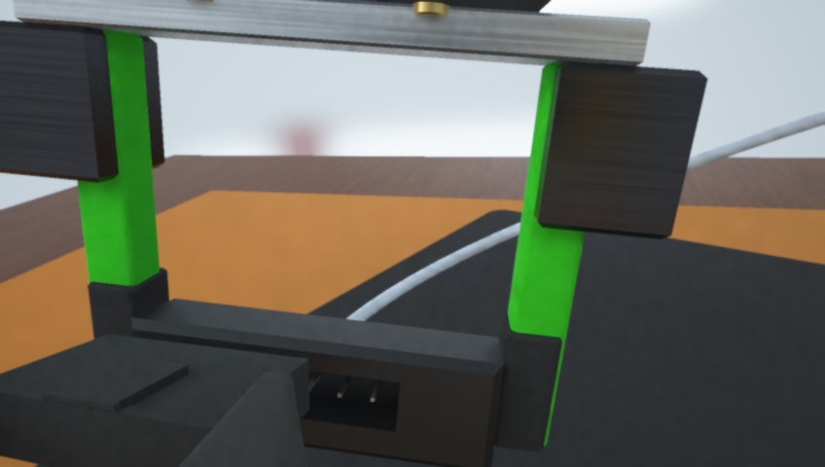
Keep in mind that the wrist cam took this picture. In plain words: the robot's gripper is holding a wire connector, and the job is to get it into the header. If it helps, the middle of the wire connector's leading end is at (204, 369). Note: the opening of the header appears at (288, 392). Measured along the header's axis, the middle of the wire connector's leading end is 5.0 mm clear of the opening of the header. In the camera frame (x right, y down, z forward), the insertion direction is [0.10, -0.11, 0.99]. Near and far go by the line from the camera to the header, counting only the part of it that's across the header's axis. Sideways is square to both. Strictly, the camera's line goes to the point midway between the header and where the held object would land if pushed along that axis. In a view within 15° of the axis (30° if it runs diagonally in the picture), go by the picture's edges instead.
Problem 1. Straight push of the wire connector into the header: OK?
No. Tilt the wire connector's tail end 6 degrees toward the bottom of the picture and 7 degrees toward the viewer, pivoting on its leading end. Roll it 4 degrees clockwise, as seen from its tail end. Move the wire connector 12.9 mm toward the bottom of the picture and 5.0 mm toward the viewer. Then push it straight in.
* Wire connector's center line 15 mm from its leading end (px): (134, 409)
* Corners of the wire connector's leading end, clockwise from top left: (110, 333), (309, 358), (310, 409), (112, 379)
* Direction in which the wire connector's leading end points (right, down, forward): [0.26, -0.12, 0.96]
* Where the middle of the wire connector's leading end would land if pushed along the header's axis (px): (219, 358)
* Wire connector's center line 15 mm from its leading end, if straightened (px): (150, 410)
